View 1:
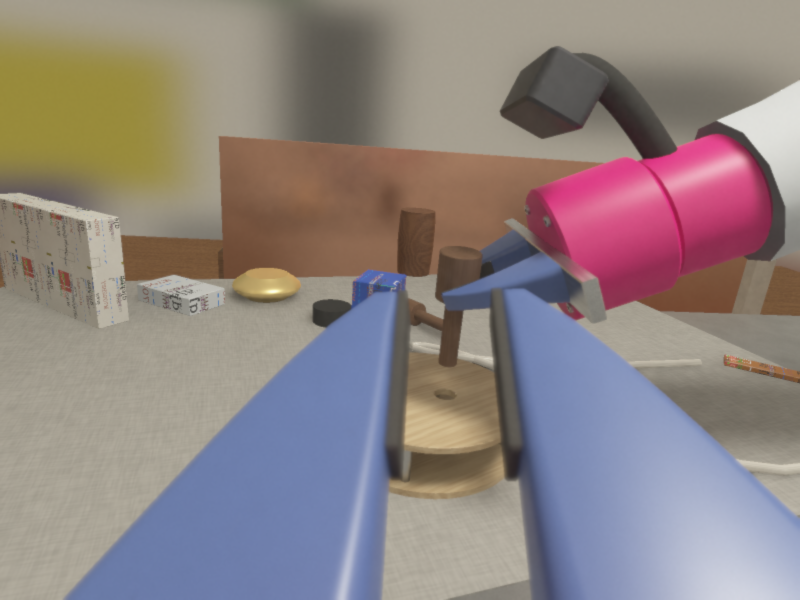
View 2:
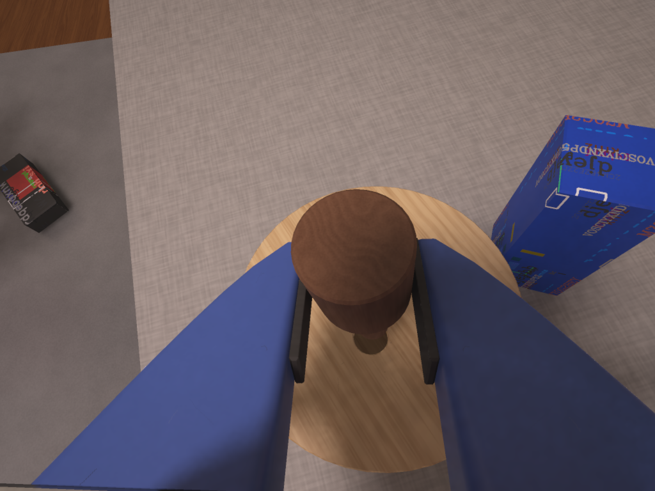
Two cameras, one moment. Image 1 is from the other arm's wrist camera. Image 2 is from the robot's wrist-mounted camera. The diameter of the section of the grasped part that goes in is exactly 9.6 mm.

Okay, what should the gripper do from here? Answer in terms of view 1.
Swing the grasped part's top 4° to the far side, pivoting on its tip. Then push it straight in.
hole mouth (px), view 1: (445, 394)
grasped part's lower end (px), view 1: (447, 362)
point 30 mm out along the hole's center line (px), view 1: (451, 342)
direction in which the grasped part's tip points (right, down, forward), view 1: [-0.07, 0.92, 0.38]
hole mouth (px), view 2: (370, 336)
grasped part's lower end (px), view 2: (372, 323)
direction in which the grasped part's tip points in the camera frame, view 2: [0.17, 0.39, 0.90]
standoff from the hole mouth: 18.2 mm
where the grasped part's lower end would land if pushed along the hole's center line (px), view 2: (371, 334)
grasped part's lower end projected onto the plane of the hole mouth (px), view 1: (444, 393)
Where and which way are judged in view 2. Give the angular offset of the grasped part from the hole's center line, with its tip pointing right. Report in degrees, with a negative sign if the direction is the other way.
+4
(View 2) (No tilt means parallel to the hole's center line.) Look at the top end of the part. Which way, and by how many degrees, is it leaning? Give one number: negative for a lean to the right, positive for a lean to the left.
+4°
